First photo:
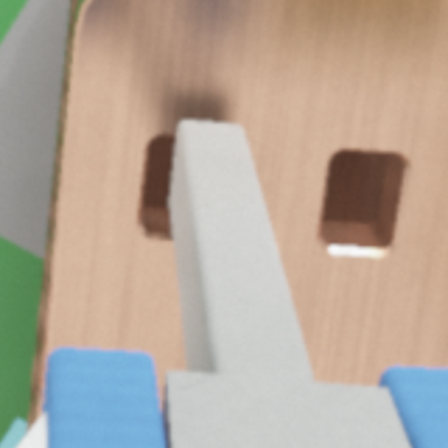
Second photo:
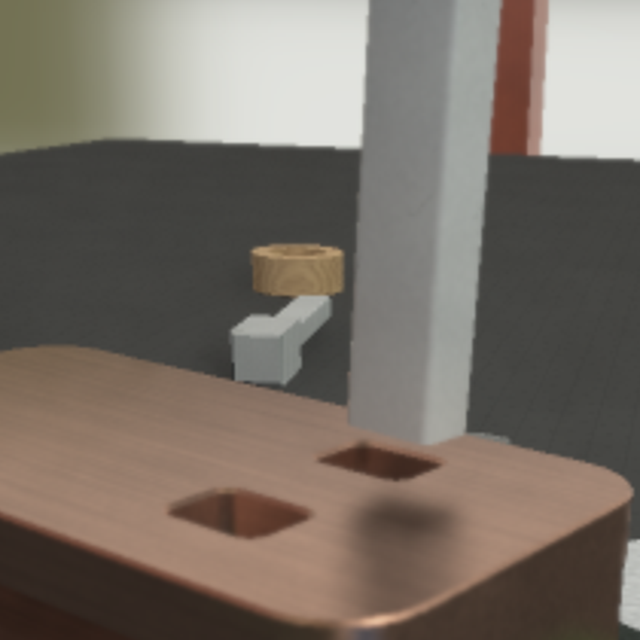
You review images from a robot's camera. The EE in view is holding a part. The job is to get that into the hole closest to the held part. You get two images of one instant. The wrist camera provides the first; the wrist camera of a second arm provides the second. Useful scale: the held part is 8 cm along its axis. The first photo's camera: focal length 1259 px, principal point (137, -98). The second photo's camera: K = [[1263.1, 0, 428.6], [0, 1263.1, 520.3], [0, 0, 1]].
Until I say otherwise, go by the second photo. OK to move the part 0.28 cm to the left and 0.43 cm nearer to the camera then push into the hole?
No. That move goes the wrong way. Tilt the part's rear end 3° to the left, pivoting on its tip. Move the part 0.28 cm to the left and 0.43 cm further from the camera. Then slide it straight in.
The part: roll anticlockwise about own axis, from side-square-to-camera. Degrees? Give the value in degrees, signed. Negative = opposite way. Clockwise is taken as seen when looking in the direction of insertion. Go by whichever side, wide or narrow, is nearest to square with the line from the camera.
-36
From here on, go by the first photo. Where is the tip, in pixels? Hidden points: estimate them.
(206, 167)
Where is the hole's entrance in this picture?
(183, 188)
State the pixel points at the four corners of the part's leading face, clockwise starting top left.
(178, 119), (245, 125), (234, 215), (168, 210)
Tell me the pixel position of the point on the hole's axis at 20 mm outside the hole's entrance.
(201, 272)
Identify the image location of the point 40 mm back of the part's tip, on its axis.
(241, 354)
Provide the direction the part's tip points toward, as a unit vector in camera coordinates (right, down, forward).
[-0.02, -0.17, 0.98]
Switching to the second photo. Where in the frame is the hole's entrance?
(378, 459)
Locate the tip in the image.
(405, 428)
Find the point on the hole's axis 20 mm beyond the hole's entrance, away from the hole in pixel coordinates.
(380, 276)
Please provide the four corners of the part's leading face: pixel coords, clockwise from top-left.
(343, 424), (387, 412), (468, 433), (426, 446)
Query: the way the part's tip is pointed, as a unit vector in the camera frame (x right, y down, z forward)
[-0.07, 0.94, 0.33]
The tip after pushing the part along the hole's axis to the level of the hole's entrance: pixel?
(405, 472)
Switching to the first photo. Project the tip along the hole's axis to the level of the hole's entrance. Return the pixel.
(201, 151)
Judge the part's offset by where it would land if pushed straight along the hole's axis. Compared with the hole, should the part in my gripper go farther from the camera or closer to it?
It should go farther from the camera.
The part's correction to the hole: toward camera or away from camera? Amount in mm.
Away from camera, 4.0 mm.
